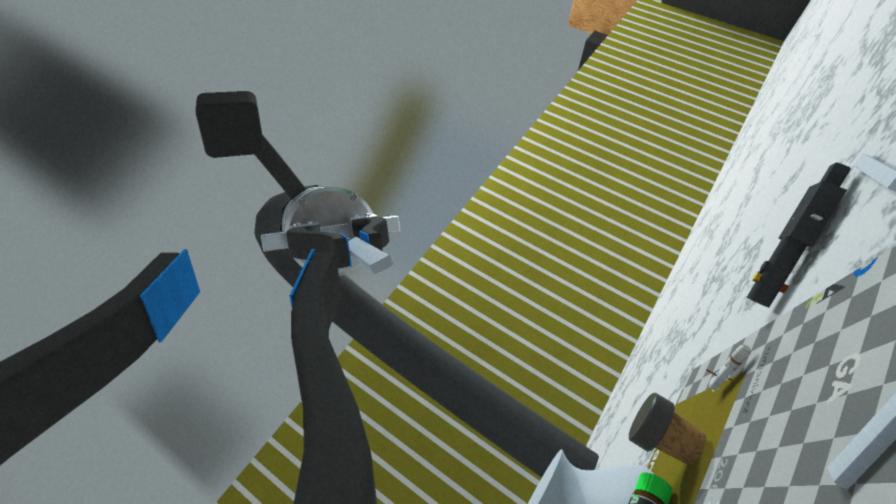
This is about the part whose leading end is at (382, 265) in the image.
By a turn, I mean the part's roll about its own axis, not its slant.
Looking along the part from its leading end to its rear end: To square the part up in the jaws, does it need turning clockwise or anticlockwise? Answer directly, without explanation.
Clockwise

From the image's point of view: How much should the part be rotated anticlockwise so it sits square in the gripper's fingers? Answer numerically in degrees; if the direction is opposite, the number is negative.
-19

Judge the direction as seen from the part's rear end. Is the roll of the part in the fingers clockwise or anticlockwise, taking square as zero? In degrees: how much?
19 degrees clockwise
